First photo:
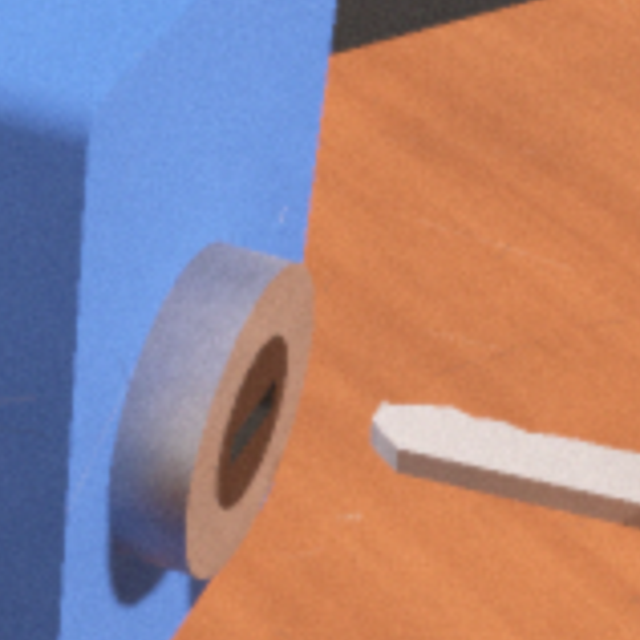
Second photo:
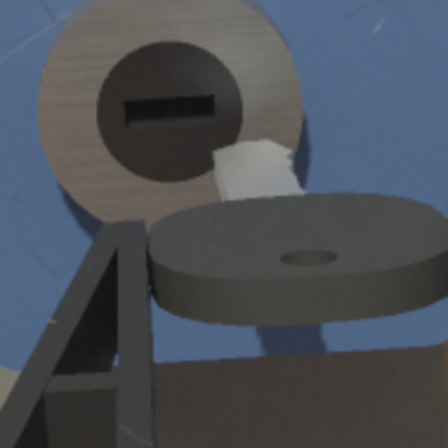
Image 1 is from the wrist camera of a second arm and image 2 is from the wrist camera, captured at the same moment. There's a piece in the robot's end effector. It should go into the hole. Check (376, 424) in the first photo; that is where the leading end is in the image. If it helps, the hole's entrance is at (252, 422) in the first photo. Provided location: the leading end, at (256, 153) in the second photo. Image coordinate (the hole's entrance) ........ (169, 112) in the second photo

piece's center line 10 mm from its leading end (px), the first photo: (501, 452)
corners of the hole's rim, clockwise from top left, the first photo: (275, 378), (271, 408), (228, 468), (232, 437)
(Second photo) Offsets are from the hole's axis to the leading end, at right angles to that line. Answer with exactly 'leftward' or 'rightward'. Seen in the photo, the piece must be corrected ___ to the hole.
leftward
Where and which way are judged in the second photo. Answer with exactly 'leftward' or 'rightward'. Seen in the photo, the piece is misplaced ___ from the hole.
rightward
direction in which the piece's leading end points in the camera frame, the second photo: [0.01, -0.20, 0.98]
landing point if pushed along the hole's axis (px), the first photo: (285, 397)
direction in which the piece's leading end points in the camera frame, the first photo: [-0.87, -0.24, 0.43]
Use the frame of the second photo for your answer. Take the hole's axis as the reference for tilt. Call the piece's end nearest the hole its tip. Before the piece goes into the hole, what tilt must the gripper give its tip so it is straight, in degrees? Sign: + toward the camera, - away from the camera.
+3°
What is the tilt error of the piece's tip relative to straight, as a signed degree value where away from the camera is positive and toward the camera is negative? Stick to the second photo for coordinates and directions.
+3°
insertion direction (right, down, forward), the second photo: [0.03, -0.26, 0.96]
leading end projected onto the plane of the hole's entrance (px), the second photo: (250, 131)
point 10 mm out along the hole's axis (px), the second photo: (172, 141)
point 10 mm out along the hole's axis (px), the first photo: (375, 460)
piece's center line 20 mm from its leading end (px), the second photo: (279, 207)
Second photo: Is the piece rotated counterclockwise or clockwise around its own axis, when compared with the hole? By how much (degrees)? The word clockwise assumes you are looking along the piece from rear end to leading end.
0°
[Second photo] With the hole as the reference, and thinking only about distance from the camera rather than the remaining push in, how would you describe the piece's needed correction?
Closer to the camera
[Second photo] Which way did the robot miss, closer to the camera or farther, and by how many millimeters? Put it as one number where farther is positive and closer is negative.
+3 mm
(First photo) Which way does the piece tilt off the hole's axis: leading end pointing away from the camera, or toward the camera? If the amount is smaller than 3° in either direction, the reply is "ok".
ok
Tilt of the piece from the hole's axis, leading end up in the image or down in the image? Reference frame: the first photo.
down
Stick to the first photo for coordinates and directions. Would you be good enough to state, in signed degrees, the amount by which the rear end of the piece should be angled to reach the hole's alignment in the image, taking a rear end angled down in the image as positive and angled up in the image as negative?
+4°
